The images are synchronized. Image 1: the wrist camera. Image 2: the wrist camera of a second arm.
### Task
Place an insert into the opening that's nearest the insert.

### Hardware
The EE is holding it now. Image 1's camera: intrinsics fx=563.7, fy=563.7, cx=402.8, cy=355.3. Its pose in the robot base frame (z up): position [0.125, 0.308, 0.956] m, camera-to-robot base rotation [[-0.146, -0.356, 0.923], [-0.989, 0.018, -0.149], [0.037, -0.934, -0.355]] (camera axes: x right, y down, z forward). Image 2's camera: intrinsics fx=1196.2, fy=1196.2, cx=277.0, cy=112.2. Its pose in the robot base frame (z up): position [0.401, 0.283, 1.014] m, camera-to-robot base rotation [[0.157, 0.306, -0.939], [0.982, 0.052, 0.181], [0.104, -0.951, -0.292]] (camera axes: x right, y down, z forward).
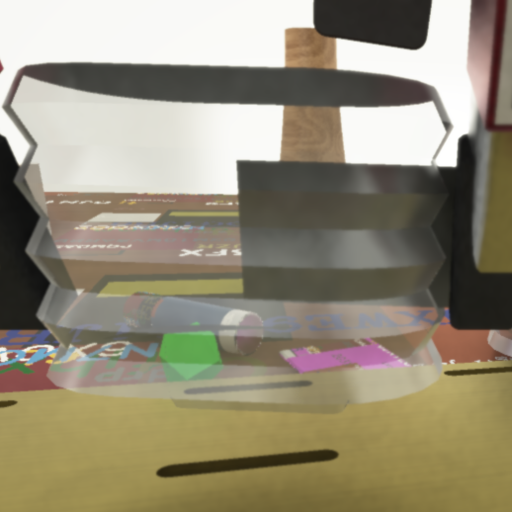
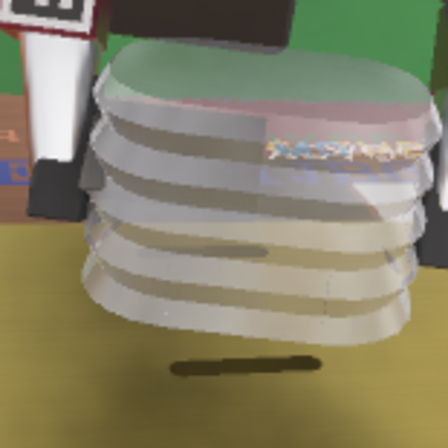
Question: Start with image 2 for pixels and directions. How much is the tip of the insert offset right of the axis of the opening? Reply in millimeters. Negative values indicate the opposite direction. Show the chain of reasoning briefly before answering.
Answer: Tip at (243, 321), opening at (247, 365)
Gap along the axis ≈ 9.7 mm
Pushed straight in, it lands at (236, 366)
Its miss has a component of 10.2 px left
Scale that way ≈ 5.45 px/mm
Offset = 10.2 / 5.45 = 1.9 mm
So: -1.9
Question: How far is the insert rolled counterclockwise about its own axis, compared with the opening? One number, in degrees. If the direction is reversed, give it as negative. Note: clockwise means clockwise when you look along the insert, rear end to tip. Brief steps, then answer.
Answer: Across its tip, its midline runs from (169, 313) to (316, 330)
Matched to the opening, that would run from (170, 324) to (313, 319)
So it's rolled about 17° clockwise
So: -17
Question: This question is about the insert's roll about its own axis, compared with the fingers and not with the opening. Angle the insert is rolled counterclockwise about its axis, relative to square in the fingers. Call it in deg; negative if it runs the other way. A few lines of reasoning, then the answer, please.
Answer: Across its tip, its midline runs from (169, 313) to (316, 330)
Square in the fingers, that would run from (169, 314) to (316, 329)
So it's rolled about 2° clockwise
So: -2
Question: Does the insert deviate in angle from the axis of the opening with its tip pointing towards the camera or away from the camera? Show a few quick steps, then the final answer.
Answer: If it were straight, the insert would be seen about 57° from end-on
It's seen about 59° from end-on
Its rear end leans 59 - 57 = 2° away from the camera, so its tip points towards the camera
So: towards
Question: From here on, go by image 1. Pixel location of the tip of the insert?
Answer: (260, 406)
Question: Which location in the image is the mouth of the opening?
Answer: (251, 462)
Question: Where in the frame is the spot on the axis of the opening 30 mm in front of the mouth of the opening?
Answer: (239, 281)
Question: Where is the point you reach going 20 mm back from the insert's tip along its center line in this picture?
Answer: (254, 283)
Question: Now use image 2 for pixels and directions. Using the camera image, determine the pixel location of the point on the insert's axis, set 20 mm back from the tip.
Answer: (254, 222)
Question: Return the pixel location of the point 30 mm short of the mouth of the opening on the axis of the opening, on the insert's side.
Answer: (268, 222)
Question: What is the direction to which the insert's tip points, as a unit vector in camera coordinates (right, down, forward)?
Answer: [-0.11, 0.93, 0.35]
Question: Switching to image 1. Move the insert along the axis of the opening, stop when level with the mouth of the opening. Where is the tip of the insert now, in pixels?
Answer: (263, 461)
